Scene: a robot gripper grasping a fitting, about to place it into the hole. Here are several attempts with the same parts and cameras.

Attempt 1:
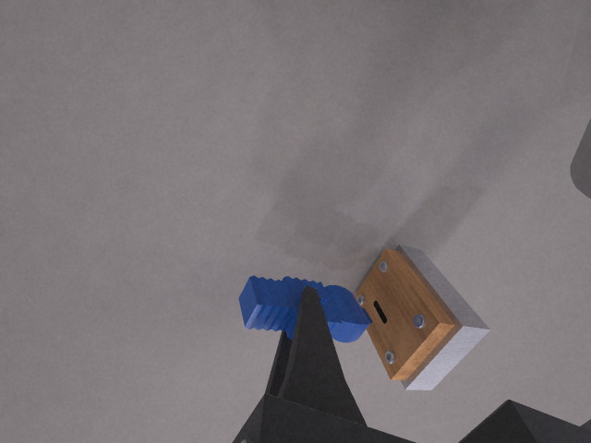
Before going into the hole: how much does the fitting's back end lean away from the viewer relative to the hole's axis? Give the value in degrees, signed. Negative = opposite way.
-6
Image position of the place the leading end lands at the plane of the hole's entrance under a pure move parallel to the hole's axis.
(377,317)
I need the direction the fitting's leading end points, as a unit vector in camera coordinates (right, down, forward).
[0.84, 0.23, 0.49]
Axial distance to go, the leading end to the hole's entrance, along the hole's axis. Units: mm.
5 mm

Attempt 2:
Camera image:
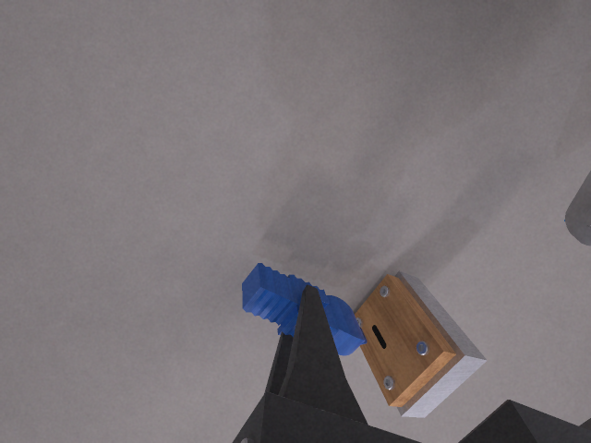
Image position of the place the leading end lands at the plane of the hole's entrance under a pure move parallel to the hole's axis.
(380,339)
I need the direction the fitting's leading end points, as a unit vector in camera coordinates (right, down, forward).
[0.78, 0.46, 0.41]
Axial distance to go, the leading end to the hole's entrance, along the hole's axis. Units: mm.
10 mm

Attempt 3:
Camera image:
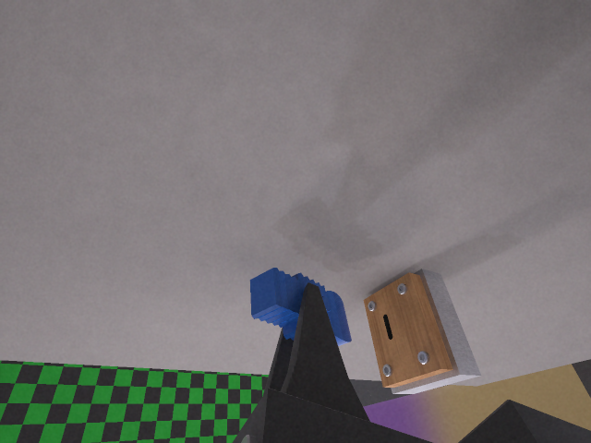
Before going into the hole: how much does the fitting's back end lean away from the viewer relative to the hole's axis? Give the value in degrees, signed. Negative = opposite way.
-19
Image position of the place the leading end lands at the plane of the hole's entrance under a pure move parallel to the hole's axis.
(383,331)
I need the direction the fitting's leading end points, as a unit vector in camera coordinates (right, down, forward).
[0.60, 0.43, 0.67]
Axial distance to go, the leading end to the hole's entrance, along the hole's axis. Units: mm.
21 mm

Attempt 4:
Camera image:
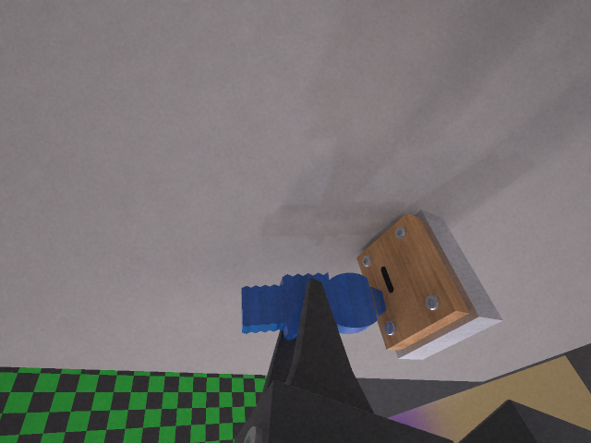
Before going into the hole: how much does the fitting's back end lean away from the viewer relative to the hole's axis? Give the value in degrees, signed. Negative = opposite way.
+19
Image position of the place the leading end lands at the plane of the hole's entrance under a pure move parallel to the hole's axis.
(384,301)
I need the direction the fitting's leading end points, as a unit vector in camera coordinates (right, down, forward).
[0.98, -0.01, 0.22]
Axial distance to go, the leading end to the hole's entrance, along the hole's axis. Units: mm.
1 mm

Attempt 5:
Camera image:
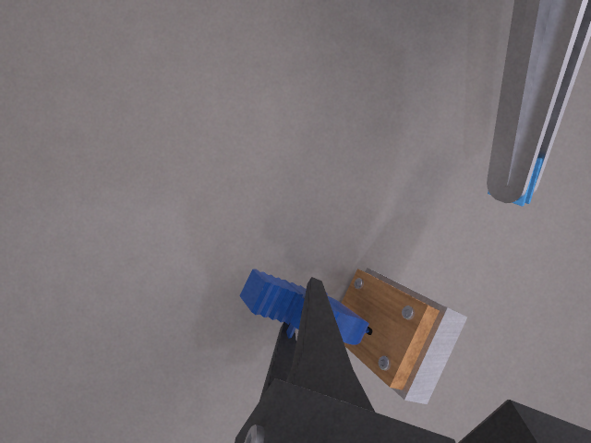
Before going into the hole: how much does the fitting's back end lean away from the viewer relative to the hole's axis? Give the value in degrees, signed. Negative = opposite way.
0
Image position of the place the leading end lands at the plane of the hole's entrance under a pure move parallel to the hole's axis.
(363,327)
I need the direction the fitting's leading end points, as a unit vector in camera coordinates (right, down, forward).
[0.78, 0.39, 0.49]
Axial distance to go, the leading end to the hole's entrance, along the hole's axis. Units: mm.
0 mm

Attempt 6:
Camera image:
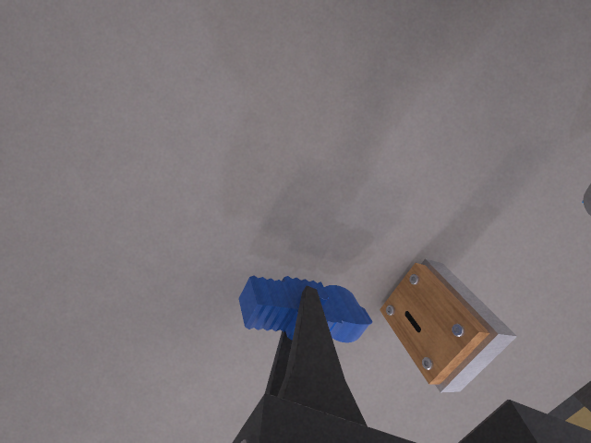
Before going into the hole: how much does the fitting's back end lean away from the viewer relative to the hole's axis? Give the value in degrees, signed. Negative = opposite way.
0
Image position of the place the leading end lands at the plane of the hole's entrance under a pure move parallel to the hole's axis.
(412,321)
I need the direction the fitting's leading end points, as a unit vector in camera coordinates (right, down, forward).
[0.84, 0.23, 0.49]
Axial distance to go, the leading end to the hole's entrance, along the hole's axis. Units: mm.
27 mm

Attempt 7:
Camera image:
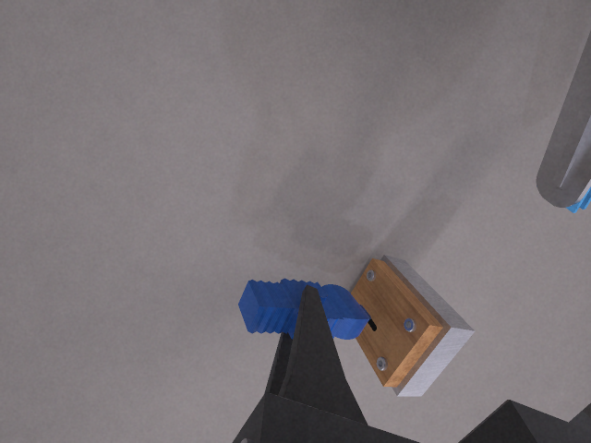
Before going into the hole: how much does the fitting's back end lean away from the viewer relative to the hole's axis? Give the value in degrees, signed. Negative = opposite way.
-4
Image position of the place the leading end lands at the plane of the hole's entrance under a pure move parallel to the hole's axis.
(372,313)
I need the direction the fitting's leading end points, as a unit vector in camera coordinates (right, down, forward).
[0.83, 0.19, 0.53]
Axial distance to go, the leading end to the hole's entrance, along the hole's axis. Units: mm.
4 mm

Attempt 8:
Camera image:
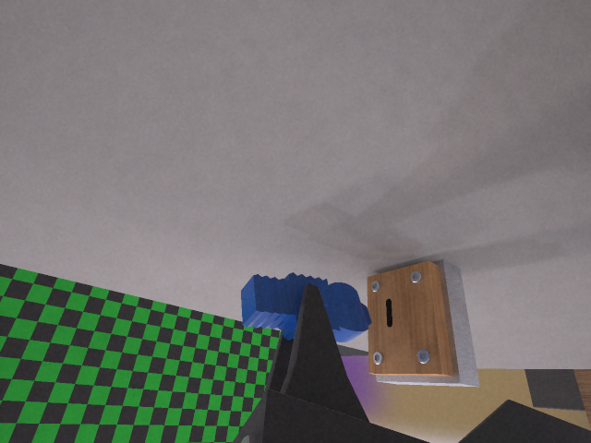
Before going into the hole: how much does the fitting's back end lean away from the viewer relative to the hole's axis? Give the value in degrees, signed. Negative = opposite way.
+4
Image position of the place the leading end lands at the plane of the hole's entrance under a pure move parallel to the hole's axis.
(379,318)
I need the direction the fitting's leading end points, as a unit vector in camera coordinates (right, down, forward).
[0.84, 0.23, 0.49]
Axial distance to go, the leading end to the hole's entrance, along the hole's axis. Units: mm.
7 mm
